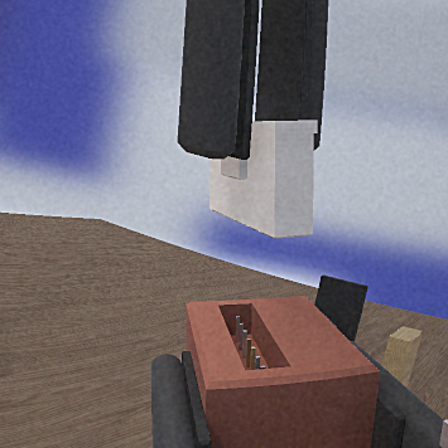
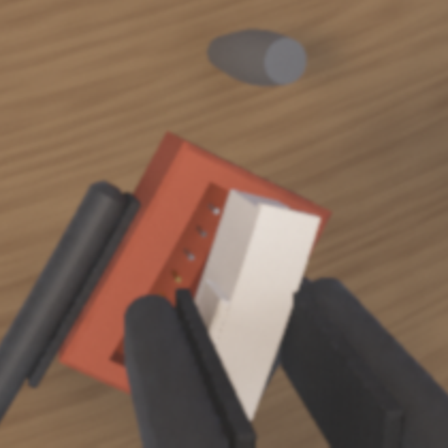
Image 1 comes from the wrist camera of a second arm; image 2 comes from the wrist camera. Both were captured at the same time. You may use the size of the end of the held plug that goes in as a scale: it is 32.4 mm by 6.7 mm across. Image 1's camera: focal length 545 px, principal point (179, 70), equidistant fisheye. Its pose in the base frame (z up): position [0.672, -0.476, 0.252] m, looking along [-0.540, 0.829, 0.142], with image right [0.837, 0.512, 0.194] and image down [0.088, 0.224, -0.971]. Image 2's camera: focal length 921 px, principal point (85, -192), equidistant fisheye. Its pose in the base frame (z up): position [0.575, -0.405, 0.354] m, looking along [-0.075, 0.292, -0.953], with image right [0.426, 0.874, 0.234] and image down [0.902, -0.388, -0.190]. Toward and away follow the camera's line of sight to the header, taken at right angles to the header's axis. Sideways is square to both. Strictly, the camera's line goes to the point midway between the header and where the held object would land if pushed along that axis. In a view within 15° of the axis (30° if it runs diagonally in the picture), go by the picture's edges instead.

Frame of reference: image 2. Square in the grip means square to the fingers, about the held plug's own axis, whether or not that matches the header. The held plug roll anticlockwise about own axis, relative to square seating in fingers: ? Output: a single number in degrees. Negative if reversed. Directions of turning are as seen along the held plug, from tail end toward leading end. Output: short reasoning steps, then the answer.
Across its leading end, its midline runs from (180, 411) to (253, 195)
Square in the fingers, that would run from (219, 413) to (214, 191)
So it's rolled about 19° clockwise
Answer: -19

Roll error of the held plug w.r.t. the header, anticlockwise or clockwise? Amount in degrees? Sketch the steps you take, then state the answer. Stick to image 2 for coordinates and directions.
Across its leading end, its midline runs from (180, 411) to (253, 195)
Matched to the header, that would run from (159, 404) to (274, 202)
So it's rolled about 11° anticlockwise
Answer: anticlockwise, 11 degrees

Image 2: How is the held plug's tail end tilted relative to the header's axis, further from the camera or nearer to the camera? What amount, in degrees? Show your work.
If it were straight, the held plug would be seen about 19° from end-on
It's seen about 19° from end-on
Its tail end leans 19 - 19 = 0°
Answer: 0 degrees

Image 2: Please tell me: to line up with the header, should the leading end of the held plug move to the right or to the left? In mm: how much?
left, 2.6 mm
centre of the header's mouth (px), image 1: (249, 331)
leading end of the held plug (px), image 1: (254, 221)
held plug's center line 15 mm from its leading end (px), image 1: (254, 139)
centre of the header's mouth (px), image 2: (180, 282)
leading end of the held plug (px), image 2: (217, 306)
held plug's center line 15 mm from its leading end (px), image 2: (241, 338)
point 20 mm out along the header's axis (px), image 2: (201, 316)
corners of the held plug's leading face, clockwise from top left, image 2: (230, 189), (277, 200), (204, 416), (157, 406)
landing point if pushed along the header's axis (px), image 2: (192, 271)
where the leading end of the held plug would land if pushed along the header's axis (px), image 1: (252, 327)
